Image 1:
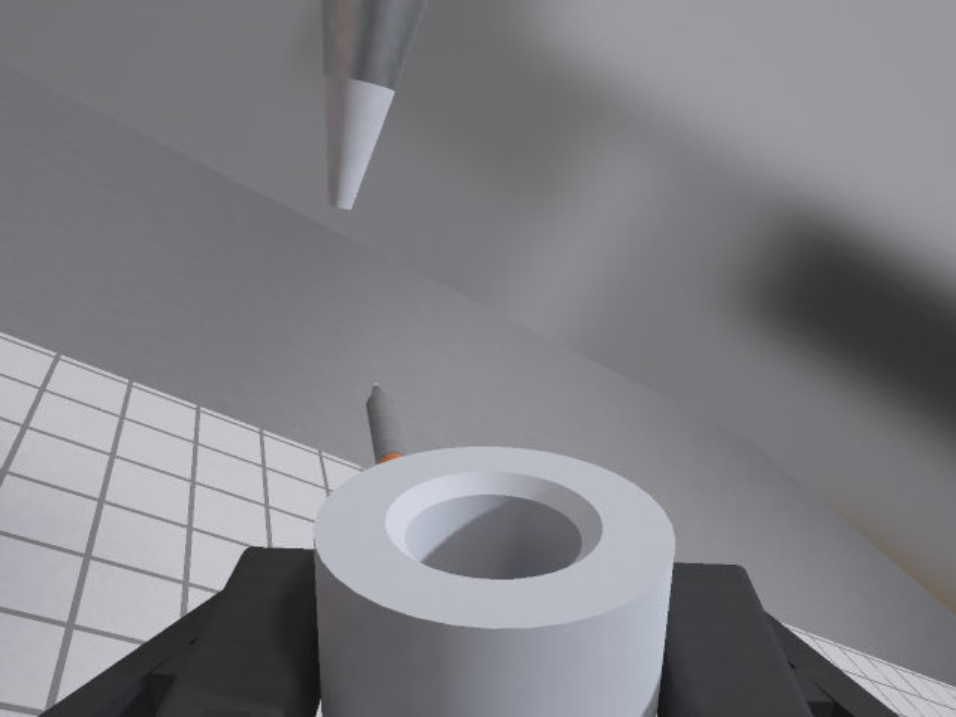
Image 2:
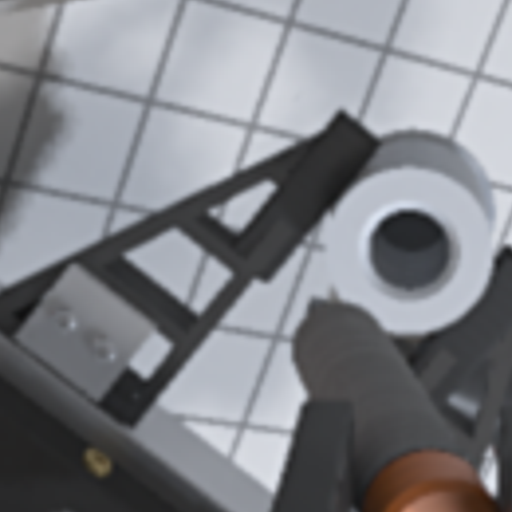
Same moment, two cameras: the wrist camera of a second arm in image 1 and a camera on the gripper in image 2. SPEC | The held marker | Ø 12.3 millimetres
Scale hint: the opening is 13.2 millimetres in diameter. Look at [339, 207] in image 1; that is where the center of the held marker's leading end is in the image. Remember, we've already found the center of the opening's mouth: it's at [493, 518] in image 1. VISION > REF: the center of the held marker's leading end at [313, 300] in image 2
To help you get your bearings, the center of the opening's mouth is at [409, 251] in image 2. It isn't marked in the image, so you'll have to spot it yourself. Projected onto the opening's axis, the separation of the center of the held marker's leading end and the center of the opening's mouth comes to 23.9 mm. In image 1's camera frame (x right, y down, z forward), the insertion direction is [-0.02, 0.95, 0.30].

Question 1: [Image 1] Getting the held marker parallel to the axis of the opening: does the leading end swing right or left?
right
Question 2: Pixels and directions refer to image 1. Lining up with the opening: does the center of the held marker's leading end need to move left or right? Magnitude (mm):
right, 9.6 mm
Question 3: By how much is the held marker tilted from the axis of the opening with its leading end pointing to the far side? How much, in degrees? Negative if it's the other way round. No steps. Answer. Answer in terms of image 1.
-5
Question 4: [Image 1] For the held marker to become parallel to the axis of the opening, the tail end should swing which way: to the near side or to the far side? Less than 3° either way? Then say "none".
near side
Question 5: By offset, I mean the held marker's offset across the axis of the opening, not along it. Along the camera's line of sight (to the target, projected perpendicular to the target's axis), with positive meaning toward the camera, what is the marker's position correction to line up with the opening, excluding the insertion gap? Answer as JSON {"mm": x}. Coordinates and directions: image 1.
{"mm": -9.4}
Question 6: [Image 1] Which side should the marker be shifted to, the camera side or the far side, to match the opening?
The far side, 9.4 mm.
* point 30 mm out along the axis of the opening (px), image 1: [507, 92]
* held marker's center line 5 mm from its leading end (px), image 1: [355, 111]
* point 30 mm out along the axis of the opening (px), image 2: [405, 292]
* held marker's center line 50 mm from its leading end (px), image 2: [369, 404]
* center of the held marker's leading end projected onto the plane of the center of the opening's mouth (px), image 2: [324, 266]
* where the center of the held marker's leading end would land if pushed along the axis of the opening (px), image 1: [351, 594]
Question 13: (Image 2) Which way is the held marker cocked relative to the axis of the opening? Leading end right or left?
left
